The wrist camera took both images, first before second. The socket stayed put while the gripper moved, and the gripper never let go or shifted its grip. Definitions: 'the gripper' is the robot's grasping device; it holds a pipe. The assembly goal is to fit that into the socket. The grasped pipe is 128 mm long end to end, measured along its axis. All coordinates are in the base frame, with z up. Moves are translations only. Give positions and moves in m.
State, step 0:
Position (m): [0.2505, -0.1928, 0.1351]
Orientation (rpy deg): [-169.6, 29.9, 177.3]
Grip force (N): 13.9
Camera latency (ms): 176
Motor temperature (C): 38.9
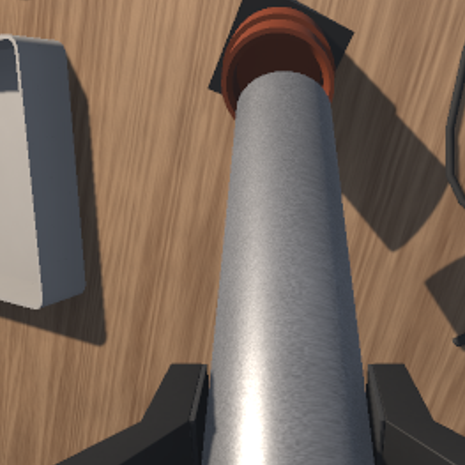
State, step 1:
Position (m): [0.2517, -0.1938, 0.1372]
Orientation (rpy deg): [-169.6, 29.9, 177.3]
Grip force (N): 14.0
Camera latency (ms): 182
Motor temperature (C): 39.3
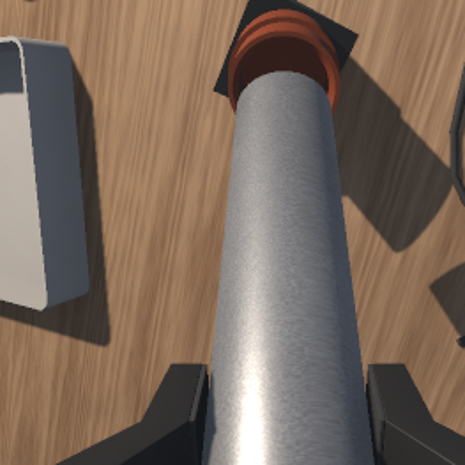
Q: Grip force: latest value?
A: 14.0 N

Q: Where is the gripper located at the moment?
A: [0.2517, -0.1938, 0.1372]

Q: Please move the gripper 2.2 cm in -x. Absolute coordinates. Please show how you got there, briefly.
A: Now at [0.2517, -0.1938, 0.1372]
Move by [-0.0220, 0.0000, 0.0000]
x: 0.2517 - 0.0220 = 0.2297
y: -0.1938 + 0.0000 = -0.1938
z: 0.1372 + 0.0000 = 0.1372
Final answer: [0.2297, -0.1938, 0.1372]
